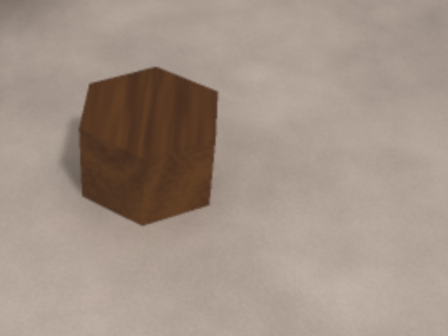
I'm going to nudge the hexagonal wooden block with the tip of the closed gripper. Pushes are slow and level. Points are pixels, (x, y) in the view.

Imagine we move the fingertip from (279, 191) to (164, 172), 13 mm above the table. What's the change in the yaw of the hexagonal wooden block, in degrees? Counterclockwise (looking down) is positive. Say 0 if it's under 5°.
-22

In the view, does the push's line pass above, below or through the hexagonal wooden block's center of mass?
Below it
